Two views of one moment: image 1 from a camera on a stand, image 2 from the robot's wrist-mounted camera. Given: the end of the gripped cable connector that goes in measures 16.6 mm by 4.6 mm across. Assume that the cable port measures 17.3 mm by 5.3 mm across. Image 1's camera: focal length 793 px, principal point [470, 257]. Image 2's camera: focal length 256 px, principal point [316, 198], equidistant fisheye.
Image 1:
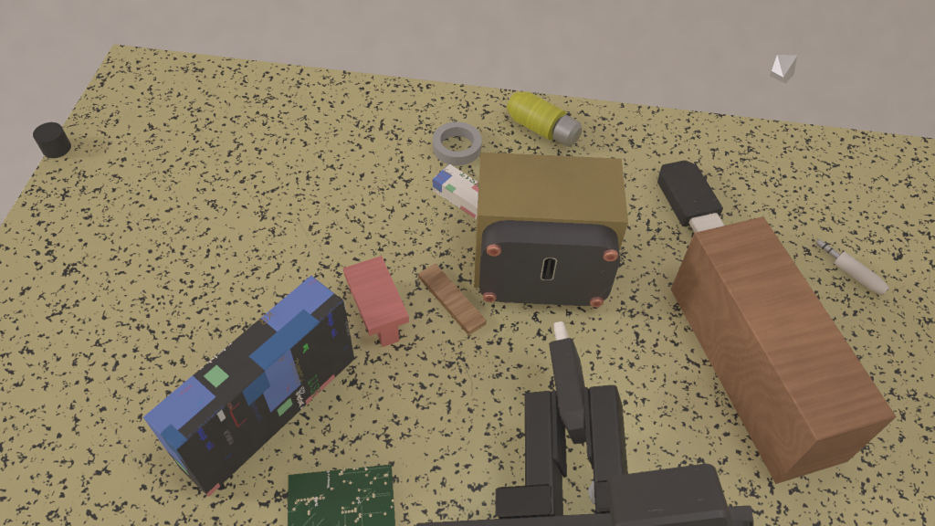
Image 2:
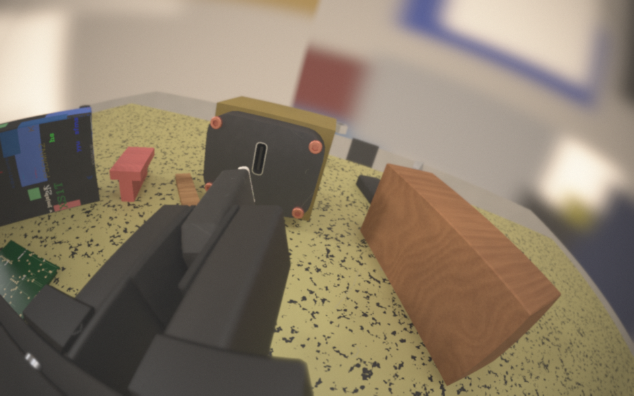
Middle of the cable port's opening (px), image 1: [548, 269]
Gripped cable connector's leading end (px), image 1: [561, 330]
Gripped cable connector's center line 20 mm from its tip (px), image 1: [568, 371]
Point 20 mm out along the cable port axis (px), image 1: [549, 305]
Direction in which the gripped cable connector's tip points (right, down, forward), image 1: [-0.08, -0.81, 0.59]
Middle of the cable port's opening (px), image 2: [259, 159]
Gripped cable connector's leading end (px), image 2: [246, 185]
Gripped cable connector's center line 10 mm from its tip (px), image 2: [240, 197]
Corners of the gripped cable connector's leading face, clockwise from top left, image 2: [237, 166], [248, 166], [255, 203], [244, 204]
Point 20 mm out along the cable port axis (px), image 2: [246, 173]
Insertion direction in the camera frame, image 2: [0.09, -0.45, 0.89]
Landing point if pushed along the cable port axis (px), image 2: [268, 158]
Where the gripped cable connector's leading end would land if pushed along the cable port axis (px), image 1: [558, 268]
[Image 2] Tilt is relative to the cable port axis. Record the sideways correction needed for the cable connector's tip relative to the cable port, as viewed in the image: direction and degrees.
Right, 6°
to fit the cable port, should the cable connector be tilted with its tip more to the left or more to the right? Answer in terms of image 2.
right
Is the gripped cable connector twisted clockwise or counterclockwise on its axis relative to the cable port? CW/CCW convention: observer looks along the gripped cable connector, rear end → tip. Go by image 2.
Counterclockwise
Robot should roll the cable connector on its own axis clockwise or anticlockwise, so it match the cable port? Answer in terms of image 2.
clockwise
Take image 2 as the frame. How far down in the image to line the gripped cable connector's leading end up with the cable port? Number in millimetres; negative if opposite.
0
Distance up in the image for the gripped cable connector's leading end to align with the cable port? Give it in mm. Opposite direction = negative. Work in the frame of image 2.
0
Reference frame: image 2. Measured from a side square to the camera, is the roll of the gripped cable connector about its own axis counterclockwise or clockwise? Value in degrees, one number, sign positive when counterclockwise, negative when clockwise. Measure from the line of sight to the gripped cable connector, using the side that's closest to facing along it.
34
